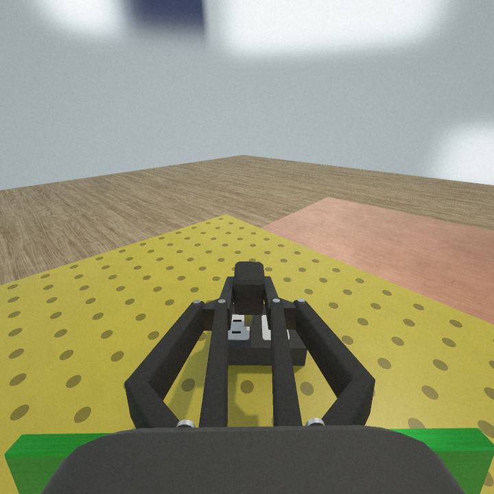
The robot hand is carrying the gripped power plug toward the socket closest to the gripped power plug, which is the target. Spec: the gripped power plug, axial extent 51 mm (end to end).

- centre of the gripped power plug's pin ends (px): (247, 320)
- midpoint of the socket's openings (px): (236, 326)
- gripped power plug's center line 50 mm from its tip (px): (249, 271)
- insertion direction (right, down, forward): [0.01, 0.88, 0.48]
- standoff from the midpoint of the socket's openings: 7.3 mm
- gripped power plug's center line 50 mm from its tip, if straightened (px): (247, 271)
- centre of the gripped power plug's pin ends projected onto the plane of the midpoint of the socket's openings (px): (247, 326)

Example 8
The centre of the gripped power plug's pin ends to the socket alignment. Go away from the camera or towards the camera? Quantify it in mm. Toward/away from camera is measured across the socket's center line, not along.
away, 0.6 mm

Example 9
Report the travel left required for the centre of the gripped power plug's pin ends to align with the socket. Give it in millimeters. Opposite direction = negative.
9.6

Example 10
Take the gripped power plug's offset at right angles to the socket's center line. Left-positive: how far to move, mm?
9.6 mm

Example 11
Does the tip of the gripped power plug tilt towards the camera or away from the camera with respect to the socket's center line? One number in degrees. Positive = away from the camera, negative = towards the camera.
0
